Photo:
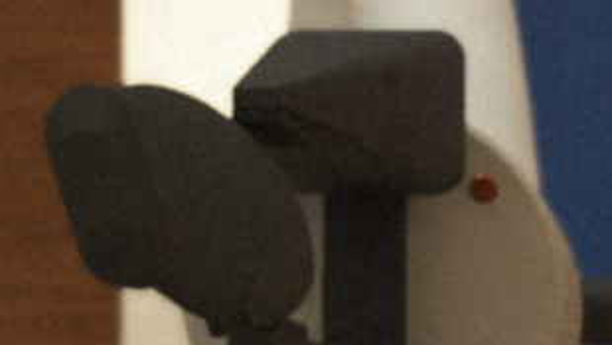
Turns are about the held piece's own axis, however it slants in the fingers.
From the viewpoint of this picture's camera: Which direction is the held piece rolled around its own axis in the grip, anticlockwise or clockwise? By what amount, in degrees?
Anticlockwise, 20°

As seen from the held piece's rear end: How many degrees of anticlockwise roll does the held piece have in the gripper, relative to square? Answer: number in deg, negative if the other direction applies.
-20

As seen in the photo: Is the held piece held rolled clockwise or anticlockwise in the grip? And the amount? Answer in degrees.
Anticlockwise, 20°
